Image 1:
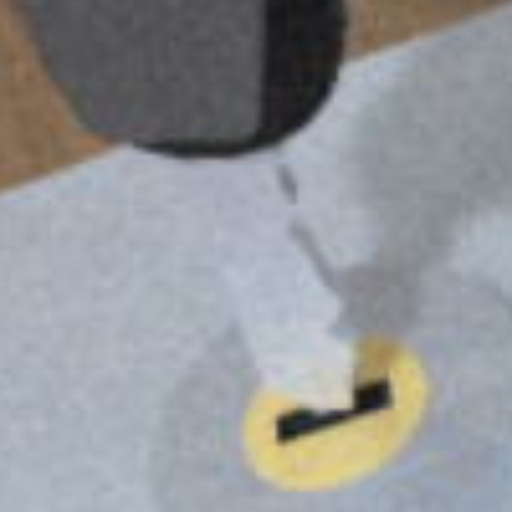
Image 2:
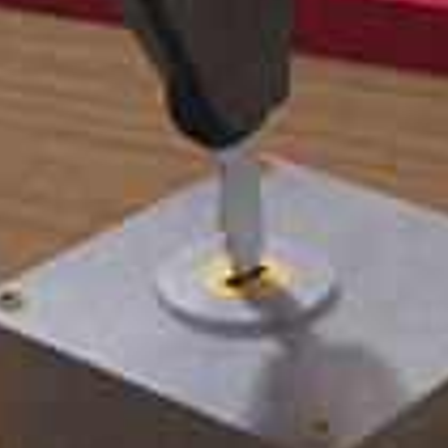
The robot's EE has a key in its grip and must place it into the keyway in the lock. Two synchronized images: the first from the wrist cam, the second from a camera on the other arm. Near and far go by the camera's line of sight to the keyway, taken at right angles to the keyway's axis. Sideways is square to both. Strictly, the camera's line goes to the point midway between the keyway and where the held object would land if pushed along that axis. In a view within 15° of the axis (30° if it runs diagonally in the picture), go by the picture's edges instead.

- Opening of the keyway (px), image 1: [333, 411]
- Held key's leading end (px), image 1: [336, 397]
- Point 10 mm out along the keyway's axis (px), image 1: [280, 322]
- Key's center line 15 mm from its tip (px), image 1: [277, 248]
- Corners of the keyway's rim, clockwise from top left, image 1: [275, 416], [389, 376], [394, 406], [278, 446]
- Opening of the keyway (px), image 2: [245, 275]
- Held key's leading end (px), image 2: [242, 271]
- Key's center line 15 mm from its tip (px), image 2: [234, 194]
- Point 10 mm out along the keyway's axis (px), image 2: [243, 222]
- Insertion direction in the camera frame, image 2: [0.00, 0.79, 0.62]
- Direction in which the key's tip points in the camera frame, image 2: [0.05, 0.72, 0.70]
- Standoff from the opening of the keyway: 1 mm
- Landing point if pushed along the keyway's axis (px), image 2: [242, 277]
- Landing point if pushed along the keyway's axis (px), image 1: [343, 408]
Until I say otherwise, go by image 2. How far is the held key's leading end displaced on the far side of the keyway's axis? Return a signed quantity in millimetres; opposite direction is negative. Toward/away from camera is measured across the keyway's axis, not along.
-1
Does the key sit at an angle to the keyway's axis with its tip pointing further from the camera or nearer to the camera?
Further
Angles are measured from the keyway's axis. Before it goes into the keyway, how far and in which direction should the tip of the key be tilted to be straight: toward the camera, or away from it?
6° toward the camera
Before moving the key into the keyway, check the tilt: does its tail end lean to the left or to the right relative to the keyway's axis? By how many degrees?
Left, 3 degrees
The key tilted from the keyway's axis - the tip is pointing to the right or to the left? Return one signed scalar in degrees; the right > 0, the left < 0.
3
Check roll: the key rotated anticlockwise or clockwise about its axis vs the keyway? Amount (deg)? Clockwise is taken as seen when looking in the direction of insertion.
Clockwise, 10 degrees
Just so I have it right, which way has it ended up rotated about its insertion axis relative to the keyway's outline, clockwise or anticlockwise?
Clockwise
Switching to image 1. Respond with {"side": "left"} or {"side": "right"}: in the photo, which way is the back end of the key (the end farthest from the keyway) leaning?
{"side": "right"}
